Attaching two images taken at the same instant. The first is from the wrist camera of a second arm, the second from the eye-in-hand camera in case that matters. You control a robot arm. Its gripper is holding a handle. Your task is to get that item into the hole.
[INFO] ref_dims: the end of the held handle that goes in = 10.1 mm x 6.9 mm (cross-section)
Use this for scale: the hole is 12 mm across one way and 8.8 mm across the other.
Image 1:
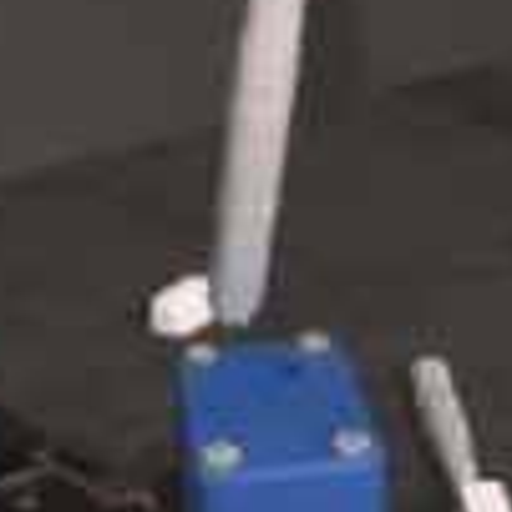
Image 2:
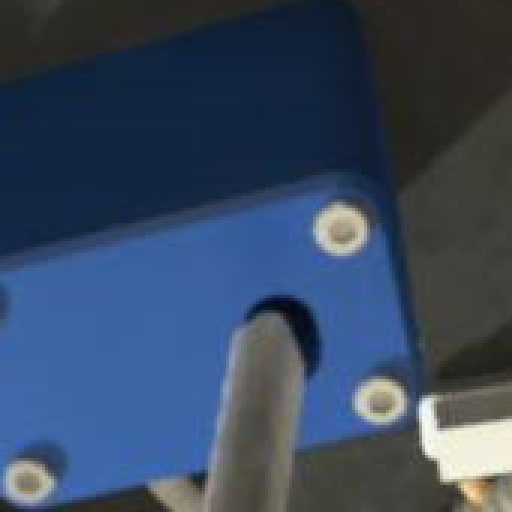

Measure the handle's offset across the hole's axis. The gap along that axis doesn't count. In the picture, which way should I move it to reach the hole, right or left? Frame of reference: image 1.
right
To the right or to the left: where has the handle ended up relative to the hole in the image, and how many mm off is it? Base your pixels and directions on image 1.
To the left, 7 mm
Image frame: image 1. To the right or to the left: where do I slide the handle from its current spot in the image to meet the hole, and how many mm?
To the right, 7 mm
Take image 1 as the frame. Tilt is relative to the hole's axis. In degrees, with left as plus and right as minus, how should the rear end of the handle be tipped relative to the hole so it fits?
+10.5°
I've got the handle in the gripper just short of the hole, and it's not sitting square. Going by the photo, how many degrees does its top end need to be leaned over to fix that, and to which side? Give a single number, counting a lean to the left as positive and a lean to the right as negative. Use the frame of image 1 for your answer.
10.5°
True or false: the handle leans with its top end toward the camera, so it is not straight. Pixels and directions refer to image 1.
True
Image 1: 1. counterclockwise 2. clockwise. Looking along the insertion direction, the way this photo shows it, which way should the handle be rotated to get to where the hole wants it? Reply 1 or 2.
2
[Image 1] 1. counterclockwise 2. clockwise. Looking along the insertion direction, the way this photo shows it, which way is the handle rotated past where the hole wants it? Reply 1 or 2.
1
